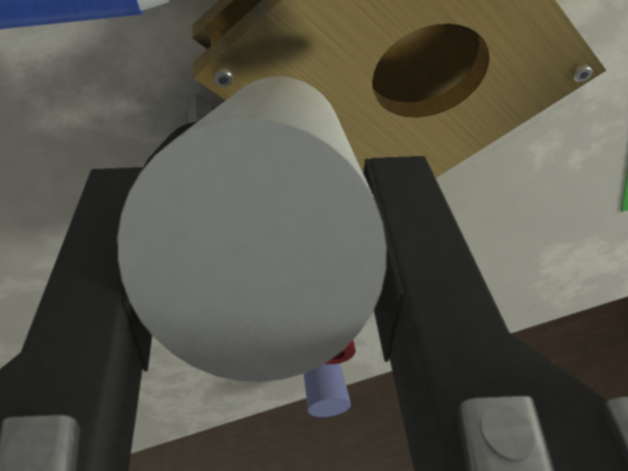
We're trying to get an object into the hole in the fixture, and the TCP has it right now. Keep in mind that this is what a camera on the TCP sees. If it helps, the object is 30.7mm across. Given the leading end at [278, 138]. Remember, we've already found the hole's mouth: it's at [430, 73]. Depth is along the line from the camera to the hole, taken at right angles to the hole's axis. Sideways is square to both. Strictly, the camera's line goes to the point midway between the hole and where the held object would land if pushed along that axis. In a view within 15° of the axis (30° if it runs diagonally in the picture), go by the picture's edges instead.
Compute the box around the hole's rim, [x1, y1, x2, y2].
[372, 23, 489, 117]
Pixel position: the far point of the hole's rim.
[440, 113]
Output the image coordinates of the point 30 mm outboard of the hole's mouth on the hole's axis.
[474, 152]
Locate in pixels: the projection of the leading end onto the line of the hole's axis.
[454, 115]
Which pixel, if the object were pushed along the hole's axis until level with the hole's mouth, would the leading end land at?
[270, 94]
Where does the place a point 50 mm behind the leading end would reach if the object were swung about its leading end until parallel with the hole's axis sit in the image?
[315, 334]
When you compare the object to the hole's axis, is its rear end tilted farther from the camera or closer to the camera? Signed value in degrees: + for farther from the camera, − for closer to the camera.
-36
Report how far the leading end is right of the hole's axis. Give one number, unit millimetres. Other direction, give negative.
-42.5
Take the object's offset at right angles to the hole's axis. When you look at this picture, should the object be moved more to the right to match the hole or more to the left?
right
